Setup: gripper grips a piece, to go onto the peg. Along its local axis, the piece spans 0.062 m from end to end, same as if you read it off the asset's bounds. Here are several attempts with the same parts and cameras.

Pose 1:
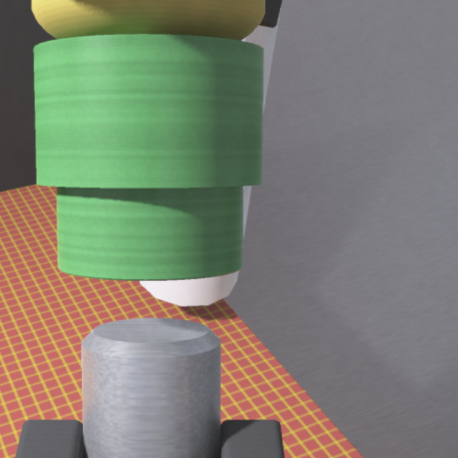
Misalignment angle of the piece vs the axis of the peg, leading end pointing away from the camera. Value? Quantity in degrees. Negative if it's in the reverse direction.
0
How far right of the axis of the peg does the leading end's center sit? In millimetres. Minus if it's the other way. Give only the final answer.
0.0
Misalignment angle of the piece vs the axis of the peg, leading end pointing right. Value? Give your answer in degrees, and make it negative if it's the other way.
0
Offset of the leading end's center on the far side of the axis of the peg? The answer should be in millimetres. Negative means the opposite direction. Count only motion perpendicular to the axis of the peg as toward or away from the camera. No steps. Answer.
0.0
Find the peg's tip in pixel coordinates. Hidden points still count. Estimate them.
(151, 329)
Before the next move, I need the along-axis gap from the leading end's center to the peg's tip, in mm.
10.8 mm

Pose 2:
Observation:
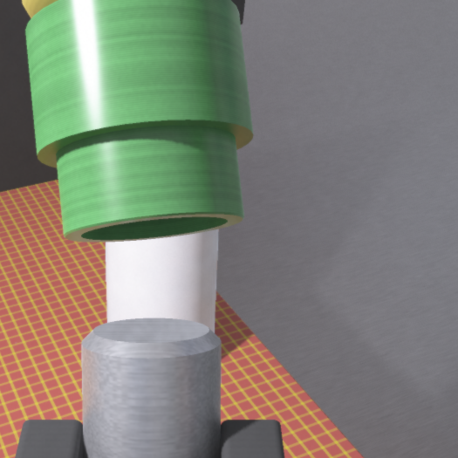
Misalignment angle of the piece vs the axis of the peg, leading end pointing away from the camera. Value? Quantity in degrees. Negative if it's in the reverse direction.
-12
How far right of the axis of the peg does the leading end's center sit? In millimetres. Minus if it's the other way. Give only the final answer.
0.7
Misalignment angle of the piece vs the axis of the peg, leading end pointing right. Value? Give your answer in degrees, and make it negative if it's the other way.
6
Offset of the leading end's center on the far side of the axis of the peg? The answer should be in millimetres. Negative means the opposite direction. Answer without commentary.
2.9
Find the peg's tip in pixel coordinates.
(151, 329)
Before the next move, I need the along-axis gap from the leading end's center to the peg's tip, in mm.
17.0 mm

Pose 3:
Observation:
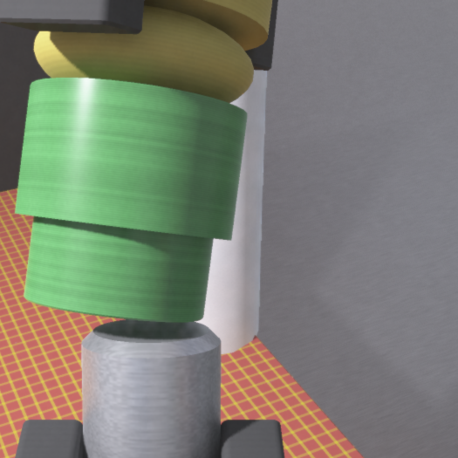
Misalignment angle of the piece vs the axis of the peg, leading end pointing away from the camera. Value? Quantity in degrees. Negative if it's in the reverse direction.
-5
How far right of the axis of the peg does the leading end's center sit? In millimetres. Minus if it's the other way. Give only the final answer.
-6.4
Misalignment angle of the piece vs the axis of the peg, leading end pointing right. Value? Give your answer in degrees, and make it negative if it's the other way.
-8
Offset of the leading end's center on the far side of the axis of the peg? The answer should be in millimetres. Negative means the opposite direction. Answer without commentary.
3.1
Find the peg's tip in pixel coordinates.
(151, 329)
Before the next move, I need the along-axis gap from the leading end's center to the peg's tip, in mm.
3.3 mm

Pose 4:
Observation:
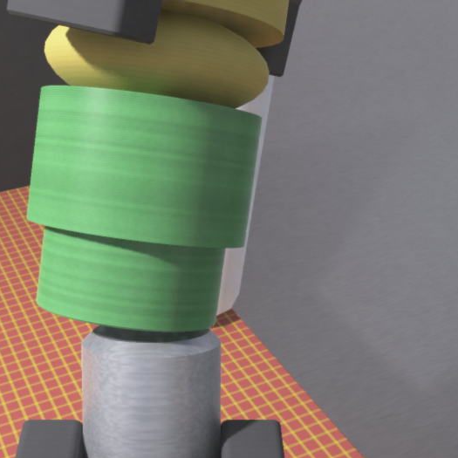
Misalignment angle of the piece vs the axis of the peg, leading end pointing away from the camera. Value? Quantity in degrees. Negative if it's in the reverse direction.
-1
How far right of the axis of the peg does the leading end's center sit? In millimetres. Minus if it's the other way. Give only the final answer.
-4.3
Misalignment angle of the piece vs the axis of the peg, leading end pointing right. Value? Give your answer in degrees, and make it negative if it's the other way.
-8
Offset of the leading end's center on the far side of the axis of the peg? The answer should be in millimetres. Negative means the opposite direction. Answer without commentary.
2.7
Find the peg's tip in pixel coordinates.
(151, 329)
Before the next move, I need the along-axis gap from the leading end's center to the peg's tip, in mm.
2.6 mm

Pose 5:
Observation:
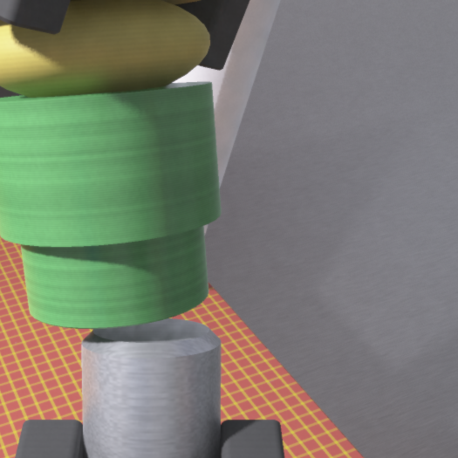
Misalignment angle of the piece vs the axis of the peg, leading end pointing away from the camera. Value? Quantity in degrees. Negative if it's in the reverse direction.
6
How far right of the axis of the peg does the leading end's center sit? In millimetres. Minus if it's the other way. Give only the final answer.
-5.4
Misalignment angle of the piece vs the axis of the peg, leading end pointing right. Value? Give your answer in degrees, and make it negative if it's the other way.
5
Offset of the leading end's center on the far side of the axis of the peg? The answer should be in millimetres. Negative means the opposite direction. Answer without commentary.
3.6
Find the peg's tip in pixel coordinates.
(151, 329)
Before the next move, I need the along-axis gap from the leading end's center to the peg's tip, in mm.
4.6 mm

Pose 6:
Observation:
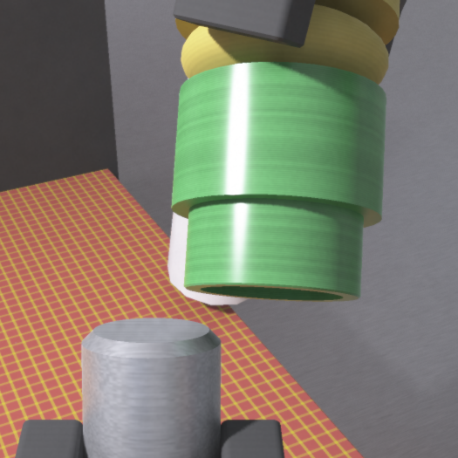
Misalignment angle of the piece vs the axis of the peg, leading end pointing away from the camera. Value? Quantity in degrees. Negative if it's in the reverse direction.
-14
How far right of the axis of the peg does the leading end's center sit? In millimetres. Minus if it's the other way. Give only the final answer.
20.9
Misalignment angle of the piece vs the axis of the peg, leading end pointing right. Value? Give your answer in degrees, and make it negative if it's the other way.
-3
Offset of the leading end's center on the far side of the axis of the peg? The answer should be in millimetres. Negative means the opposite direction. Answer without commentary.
6.5
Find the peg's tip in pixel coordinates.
(151, 329)
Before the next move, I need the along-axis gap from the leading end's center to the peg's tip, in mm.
5.2 mm

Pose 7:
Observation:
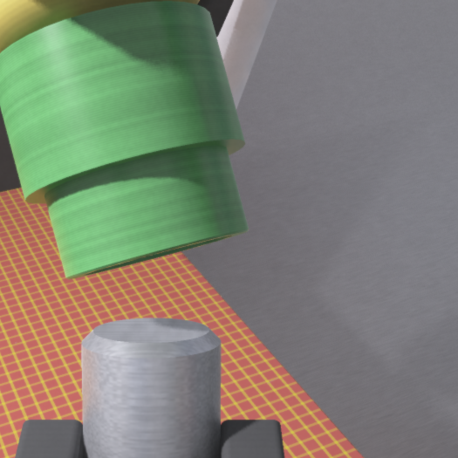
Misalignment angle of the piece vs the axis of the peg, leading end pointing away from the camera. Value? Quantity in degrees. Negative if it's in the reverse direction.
-9
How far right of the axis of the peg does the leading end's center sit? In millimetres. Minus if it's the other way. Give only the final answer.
1.3
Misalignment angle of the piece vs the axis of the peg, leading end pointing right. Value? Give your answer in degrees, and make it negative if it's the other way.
15
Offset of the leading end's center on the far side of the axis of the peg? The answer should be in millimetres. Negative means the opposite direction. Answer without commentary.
-2.9
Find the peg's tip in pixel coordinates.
(151, 329)
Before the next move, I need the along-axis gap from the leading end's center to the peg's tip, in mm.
13.2 mm

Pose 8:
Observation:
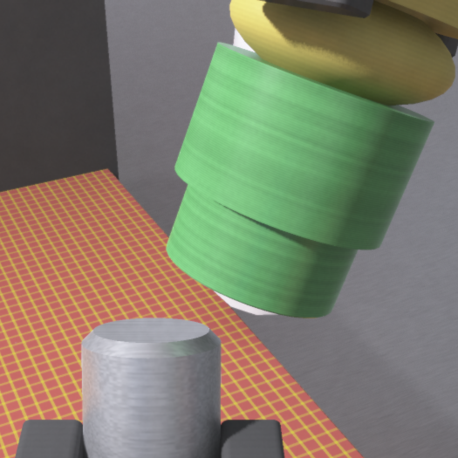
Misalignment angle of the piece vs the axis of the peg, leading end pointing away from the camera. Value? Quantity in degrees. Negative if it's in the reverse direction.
10
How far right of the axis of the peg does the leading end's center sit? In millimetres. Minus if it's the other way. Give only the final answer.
17.0
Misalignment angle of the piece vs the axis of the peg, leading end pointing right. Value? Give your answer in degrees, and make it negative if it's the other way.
-19
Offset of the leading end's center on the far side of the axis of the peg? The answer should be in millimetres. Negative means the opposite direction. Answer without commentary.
5.5
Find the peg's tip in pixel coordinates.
(151, 329)
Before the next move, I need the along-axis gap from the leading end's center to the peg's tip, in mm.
8.4 mm
